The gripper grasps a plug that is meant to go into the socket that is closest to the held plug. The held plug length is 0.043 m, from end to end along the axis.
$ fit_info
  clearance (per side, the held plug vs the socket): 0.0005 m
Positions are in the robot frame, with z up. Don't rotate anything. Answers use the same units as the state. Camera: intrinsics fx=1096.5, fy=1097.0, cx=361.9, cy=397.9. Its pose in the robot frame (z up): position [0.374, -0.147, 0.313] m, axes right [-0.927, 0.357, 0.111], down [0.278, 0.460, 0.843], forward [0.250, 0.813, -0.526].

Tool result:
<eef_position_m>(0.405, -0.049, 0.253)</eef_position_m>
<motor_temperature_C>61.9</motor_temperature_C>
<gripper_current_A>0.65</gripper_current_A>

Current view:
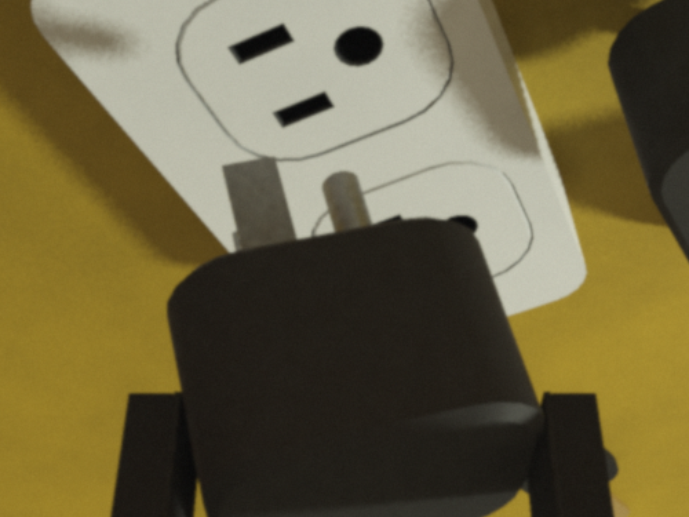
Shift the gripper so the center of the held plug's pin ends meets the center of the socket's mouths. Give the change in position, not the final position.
(-0.005, 0.000, -0.020)
